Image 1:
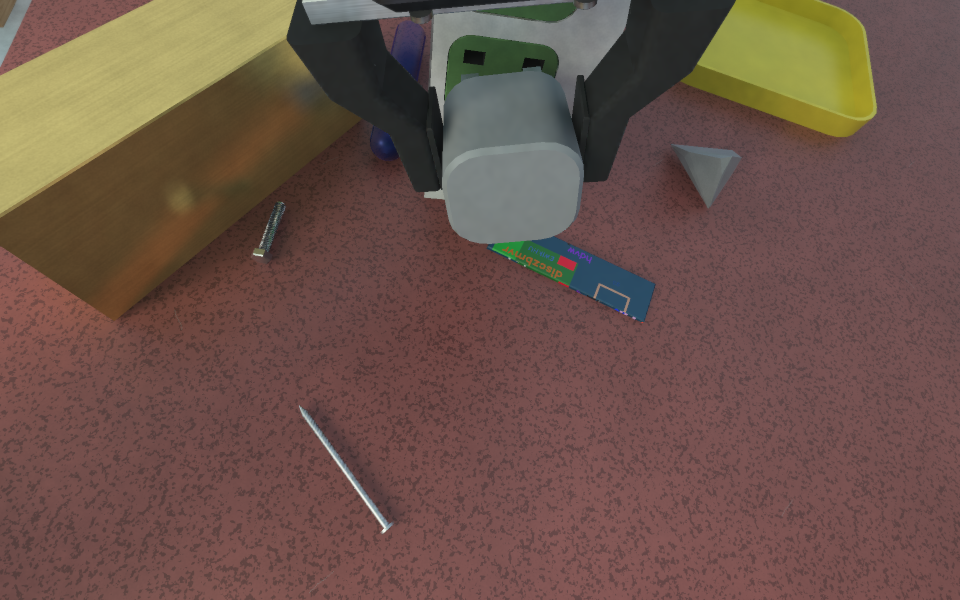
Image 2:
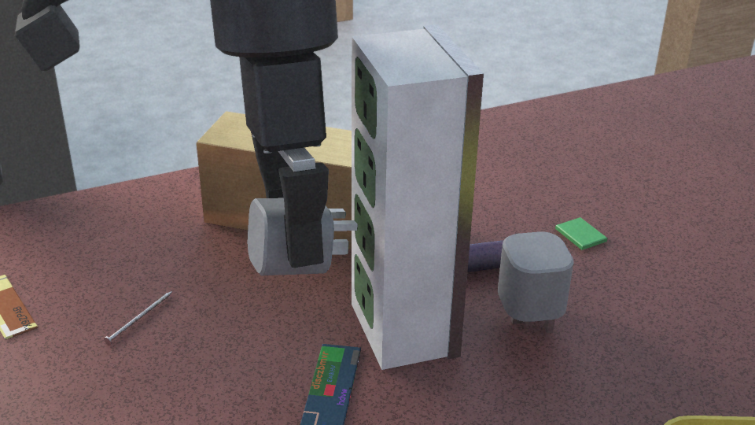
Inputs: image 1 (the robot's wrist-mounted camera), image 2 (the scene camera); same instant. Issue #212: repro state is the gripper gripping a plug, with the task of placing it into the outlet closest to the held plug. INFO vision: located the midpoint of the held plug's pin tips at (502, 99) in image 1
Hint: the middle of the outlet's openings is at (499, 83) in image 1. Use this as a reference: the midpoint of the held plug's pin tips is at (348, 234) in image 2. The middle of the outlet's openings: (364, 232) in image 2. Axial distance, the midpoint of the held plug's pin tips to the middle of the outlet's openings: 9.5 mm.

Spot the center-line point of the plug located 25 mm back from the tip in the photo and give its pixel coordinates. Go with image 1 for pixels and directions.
(506, 140)

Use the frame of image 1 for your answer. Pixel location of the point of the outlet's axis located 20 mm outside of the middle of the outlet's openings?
(500, 121)

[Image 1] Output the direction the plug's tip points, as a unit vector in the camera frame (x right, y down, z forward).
[-0.04, -0.81, 0.58]

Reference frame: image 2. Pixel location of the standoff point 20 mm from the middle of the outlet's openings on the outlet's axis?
(331, 237)

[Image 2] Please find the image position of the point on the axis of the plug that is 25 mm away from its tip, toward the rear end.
(307, 235)

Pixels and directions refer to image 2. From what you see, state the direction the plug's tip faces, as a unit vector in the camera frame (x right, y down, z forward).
[0.94, -0.01, 0.35]

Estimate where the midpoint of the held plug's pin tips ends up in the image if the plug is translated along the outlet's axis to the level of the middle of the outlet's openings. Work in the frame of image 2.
(364, 232)

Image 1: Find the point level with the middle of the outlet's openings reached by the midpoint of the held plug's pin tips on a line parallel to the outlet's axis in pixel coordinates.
(501, 82)

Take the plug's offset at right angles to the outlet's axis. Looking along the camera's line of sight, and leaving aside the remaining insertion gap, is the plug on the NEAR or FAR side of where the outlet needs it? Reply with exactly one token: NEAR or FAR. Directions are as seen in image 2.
NEAR

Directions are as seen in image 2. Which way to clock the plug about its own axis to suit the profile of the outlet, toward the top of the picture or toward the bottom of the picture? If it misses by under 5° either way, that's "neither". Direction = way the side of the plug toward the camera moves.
Down

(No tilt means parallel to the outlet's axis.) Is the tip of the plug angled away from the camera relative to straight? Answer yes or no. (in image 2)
yes

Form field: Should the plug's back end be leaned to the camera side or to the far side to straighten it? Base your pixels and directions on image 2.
The back end should be leaned 6° to the far side.

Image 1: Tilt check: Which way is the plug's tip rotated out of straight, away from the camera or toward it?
The tip is rotated 9° away from the camera.
